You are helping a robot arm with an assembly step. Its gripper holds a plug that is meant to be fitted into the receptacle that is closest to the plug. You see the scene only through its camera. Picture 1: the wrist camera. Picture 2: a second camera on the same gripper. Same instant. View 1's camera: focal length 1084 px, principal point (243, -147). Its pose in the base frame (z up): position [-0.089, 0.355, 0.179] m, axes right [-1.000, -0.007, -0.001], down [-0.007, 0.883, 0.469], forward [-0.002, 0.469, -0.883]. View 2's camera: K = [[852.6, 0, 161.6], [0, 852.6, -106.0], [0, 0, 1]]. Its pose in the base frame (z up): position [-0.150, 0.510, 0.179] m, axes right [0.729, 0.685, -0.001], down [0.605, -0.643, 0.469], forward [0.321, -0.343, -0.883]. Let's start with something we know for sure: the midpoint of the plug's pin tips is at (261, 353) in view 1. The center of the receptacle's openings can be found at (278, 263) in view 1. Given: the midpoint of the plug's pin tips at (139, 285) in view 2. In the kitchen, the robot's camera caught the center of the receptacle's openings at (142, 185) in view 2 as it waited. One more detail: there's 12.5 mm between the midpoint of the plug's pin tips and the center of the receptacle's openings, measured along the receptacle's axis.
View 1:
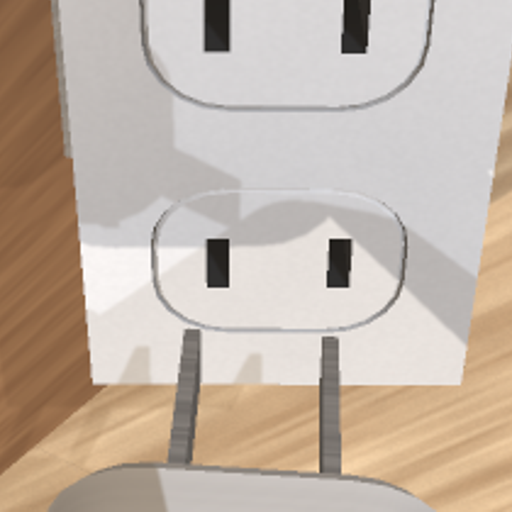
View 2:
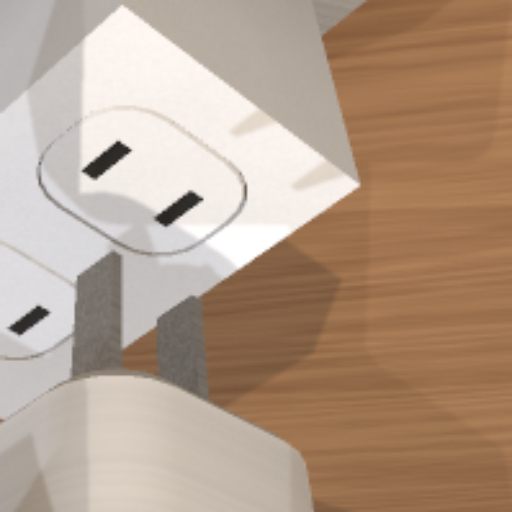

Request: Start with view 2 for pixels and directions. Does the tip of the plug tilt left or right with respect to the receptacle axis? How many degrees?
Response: Left, 2 deg
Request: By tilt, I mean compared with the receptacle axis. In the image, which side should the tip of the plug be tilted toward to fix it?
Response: Right
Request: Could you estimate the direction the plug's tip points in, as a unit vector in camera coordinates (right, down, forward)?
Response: [-0.03, -0.51, 0.86]
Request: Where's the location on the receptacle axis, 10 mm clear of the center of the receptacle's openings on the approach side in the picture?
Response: (141, 249)
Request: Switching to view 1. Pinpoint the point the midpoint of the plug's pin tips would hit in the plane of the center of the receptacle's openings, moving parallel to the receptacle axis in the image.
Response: (259, 247)
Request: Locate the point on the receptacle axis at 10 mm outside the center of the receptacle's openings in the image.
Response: (281, 346)
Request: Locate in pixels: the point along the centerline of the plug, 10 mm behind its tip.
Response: (255, 454)
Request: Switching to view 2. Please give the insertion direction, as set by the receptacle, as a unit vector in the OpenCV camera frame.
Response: [0.00, -0.47, 0.88]
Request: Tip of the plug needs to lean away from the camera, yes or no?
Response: Yes
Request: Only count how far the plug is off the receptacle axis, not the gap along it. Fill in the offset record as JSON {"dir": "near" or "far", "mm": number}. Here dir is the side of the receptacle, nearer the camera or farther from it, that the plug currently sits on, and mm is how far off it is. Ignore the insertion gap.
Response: {"dir": "far", "mm": 3.1}
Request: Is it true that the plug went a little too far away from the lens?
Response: Yes
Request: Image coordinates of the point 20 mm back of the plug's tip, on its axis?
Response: (142, 469)
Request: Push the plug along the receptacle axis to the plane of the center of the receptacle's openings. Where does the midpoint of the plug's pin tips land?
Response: (142, 202)
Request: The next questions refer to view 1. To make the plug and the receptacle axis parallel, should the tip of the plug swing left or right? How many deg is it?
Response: Left, 3 deg
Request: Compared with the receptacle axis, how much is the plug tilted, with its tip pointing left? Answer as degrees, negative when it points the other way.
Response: -3
